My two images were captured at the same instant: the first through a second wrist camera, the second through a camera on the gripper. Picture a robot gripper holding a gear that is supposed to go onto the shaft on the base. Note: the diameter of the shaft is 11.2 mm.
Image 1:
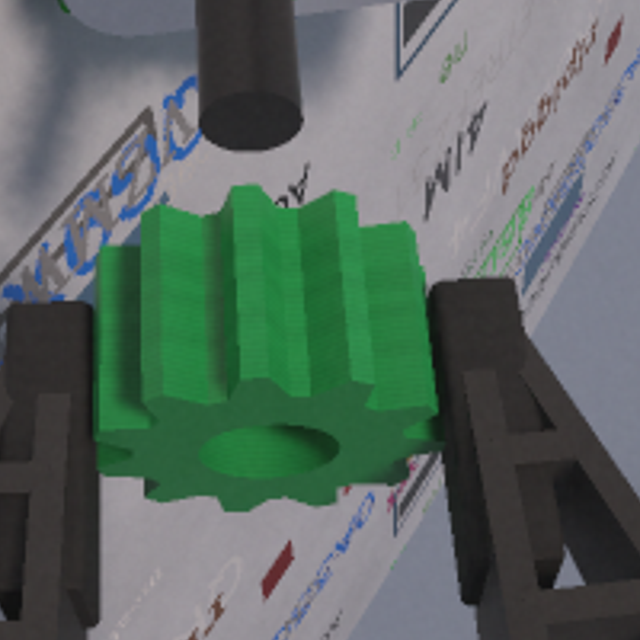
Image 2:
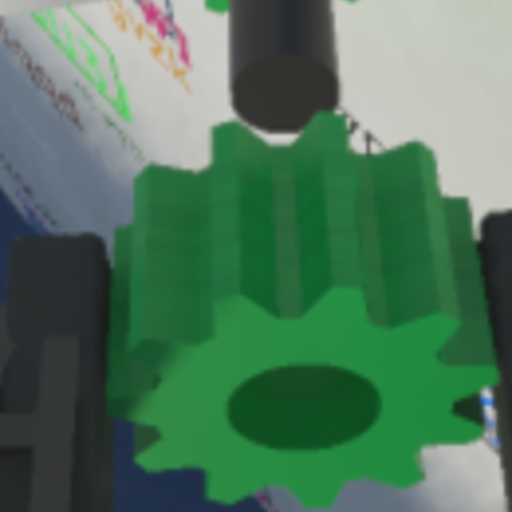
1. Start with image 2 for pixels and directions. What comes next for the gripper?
It's lined up and straight, so guide it straight on.
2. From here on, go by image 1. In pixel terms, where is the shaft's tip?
(251, 122)
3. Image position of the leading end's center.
(259, 274)
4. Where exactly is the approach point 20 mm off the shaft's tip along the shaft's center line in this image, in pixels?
(260, 286)
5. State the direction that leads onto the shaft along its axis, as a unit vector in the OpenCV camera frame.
[-0.07, -0.79, 0.61]
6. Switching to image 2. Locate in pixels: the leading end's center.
(293, 238)
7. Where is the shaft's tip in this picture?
(285, 95)
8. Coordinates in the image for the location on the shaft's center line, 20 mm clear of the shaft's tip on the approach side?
(294, 247)
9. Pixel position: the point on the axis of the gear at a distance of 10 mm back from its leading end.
(298, 324)
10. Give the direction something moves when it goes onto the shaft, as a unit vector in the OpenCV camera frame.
[-0.06, -0.64, 0.76]
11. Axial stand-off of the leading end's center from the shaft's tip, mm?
18.7 mm
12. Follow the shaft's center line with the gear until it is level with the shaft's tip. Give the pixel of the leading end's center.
(285, 97)
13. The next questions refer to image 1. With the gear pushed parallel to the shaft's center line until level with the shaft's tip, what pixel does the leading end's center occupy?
(250, 121)
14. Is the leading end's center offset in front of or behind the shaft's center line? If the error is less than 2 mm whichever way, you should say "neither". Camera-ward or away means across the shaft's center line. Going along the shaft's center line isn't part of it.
neither
